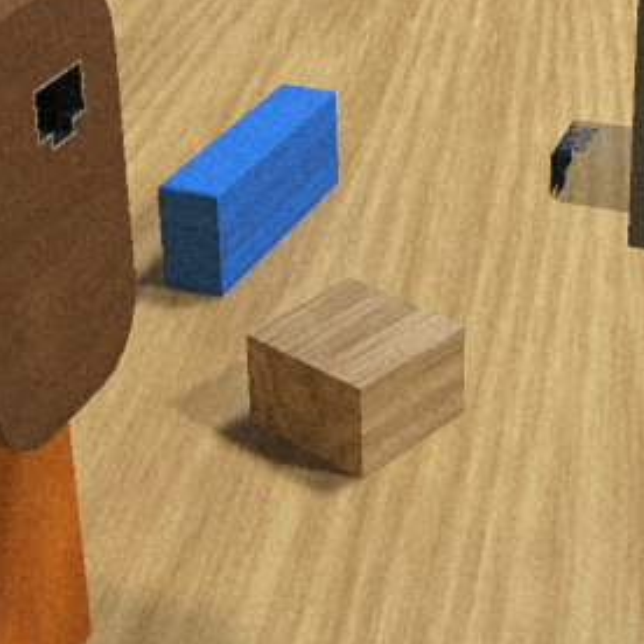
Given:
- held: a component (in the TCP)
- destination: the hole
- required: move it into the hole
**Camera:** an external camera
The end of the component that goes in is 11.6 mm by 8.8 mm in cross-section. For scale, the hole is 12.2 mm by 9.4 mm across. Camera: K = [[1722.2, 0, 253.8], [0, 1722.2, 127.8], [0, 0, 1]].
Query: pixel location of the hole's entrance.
[59, 101]
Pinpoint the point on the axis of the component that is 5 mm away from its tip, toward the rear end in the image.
[597, 163]
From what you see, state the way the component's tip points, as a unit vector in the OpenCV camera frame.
[-0.91, -0.13, 0.40]
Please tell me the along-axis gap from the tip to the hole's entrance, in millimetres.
64.5 mm
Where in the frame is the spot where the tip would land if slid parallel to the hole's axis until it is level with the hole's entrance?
[147, 99]
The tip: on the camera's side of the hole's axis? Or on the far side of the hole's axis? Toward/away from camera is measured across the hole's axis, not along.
far side
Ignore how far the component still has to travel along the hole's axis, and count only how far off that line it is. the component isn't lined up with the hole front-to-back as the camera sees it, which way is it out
back, away from the camera
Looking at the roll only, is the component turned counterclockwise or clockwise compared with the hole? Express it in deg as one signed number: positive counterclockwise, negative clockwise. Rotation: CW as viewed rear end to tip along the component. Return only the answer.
1
